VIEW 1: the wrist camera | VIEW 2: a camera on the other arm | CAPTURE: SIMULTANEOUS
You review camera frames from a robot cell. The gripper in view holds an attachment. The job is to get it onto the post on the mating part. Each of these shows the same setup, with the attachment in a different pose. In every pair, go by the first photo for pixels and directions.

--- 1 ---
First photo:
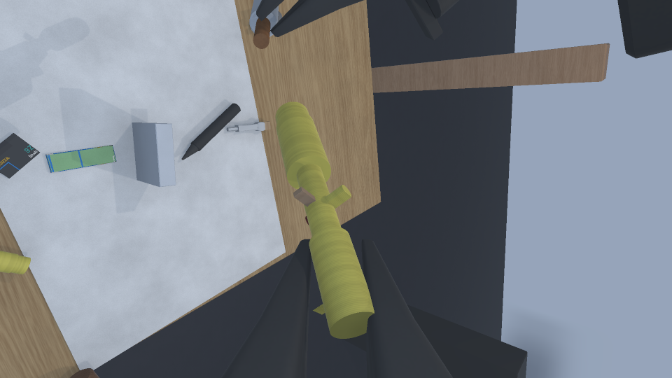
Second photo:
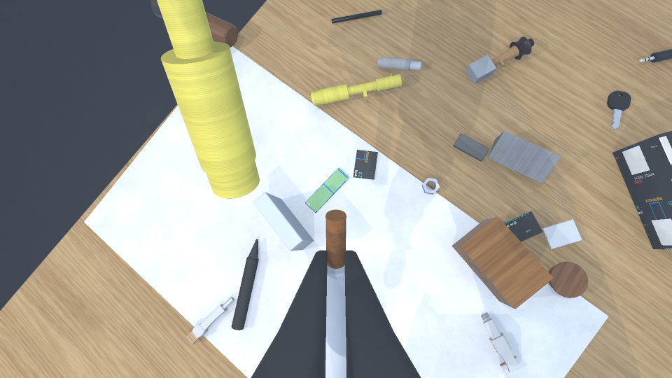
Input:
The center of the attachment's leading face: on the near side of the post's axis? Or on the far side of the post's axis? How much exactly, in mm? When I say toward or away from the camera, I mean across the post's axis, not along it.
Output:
Far side, 31.3 mm

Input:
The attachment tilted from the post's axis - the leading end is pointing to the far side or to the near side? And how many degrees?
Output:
Far side, 3°

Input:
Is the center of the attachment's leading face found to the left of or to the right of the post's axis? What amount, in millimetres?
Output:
Right, 14.5 mm

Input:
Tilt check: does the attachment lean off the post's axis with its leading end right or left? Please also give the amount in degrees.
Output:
Left, 8°

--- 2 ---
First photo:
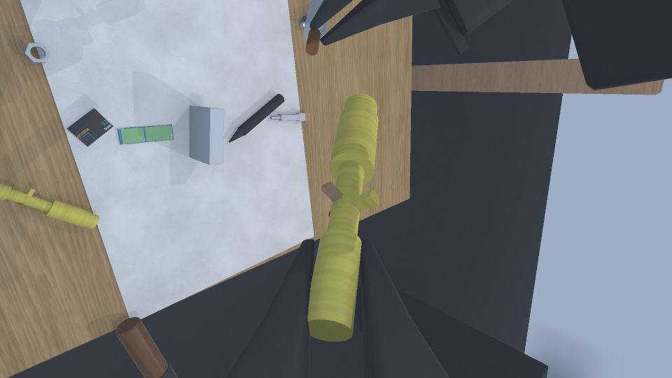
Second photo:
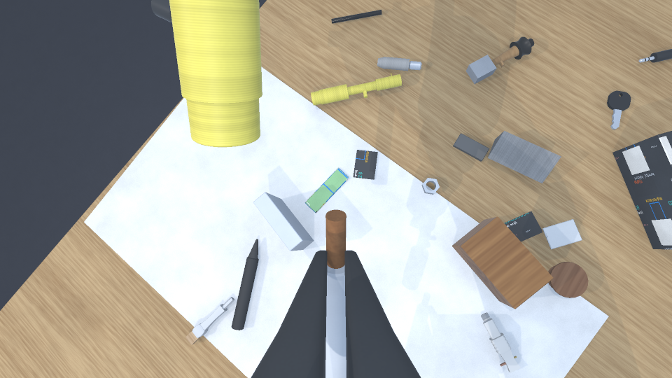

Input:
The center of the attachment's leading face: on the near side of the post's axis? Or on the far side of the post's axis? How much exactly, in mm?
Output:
Far side, 12.0 mm

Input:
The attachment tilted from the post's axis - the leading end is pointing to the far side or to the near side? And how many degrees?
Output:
Near side, 1°

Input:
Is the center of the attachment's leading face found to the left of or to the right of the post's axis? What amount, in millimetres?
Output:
Right, 24.7 mm

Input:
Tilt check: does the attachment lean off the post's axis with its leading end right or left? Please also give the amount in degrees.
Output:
Right, 6°

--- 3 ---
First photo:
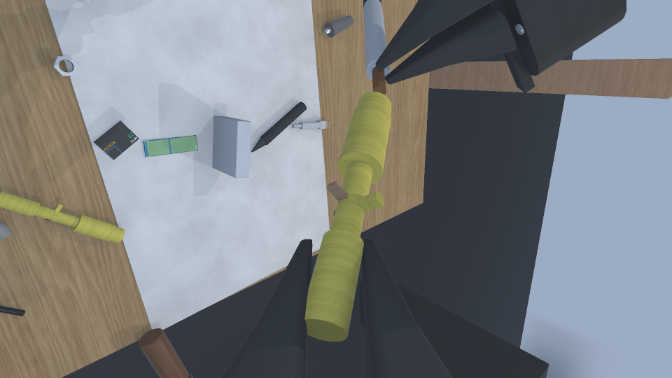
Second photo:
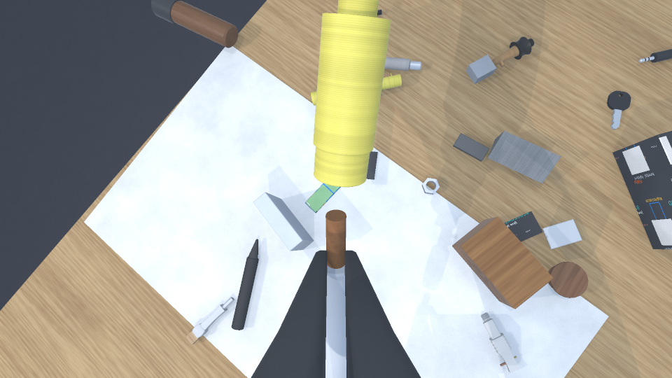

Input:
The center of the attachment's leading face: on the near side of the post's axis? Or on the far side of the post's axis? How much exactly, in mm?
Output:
Far side, 0.3 mm

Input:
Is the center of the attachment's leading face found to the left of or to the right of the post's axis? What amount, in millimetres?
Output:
Left, 2.9 mm

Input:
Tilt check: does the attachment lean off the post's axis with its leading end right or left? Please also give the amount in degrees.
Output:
Right, 9°
